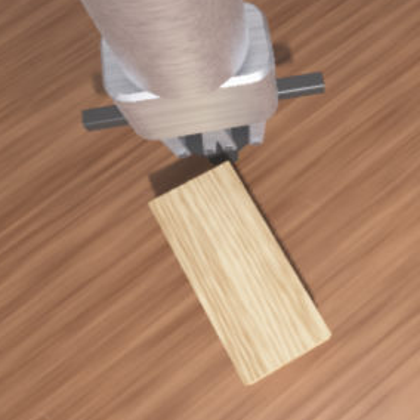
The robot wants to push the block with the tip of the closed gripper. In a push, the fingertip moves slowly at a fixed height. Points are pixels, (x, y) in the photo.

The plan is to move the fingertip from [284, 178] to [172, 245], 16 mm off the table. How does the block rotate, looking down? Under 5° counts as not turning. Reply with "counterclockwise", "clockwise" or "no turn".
counterclockwise
